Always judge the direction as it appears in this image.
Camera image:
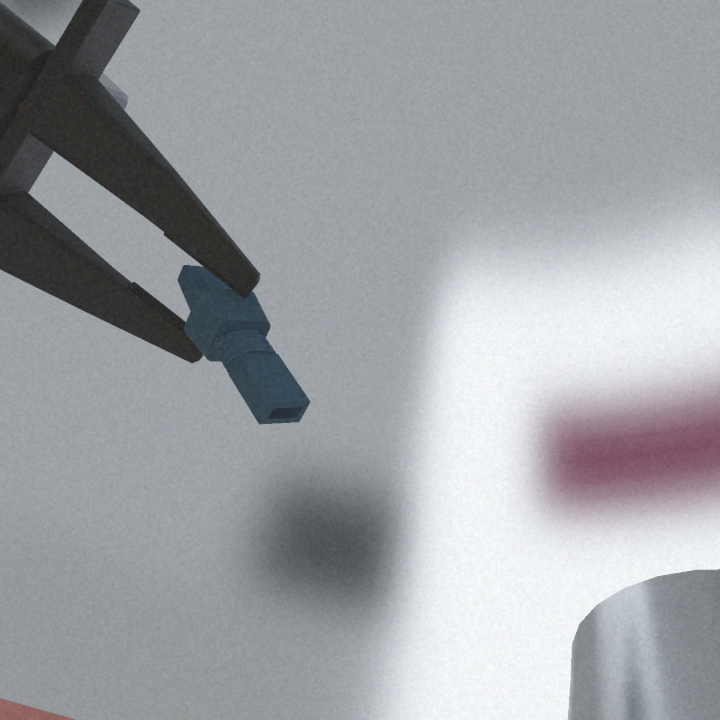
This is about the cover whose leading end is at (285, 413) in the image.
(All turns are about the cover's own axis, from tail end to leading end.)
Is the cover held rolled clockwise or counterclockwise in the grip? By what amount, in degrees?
15 deg counterclockwise
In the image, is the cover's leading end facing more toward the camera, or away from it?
toward
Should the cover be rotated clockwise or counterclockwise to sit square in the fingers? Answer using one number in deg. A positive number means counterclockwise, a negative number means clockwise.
-15
